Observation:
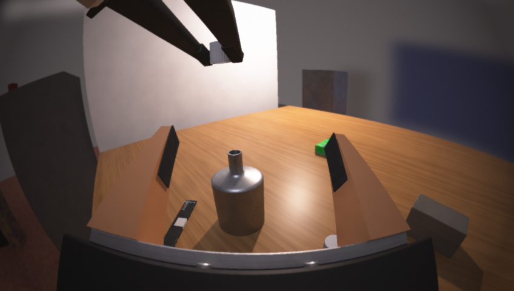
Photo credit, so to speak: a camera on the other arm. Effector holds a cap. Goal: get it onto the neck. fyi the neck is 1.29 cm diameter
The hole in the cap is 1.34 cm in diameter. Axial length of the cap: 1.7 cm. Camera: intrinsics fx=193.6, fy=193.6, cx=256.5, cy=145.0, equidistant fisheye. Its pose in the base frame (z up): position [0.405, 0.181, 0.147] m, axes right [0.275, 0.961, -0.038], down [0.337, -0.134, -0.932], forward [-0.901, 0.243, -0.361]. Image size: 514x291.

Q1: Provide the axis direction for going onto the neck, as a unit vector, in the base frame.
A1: [0.00, 0.00, -1.00]

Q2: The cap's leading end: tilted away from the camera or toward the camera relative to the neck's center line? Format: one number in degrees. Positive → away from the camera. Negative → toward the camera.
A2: 0.0

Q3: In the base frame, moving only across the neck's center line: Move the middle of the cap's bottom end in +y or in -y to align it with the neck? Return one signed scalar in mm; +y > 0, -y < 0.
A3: 5.6

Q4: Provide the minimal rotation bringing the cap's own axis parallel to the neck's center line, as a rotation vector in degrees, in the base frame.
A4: [0, 0, 0]

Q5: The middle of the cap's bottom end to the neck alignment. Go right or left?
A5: Right

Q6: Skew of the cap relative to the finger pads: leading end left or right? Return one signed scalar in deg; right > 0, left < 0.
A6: 0.0
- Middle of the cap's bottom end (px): (221, 63)
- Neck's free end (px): (234, 152)
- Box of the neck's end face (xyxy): [227, 149, 241, 155]
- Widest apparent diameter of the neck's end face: 14 px
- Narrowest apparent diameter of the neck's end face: 6 px
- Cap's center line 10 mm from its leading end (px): (220, 51)
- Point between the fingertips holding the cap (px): (223, 60)
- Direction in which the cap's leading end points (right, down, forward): [0.04, 0.93, 0.36]
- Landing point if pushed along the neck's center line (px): (228, 152)
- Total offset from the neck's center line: 5.6 mm
